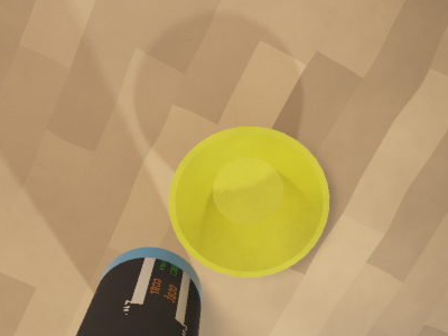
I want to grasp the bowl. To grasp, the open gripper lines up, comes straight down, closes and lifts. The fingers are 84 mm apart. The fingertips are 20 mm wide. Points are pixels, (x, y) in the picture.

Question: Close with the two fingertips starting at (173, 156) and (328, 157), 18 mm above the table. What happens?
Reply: It's held firmly, and lifts cleanly.
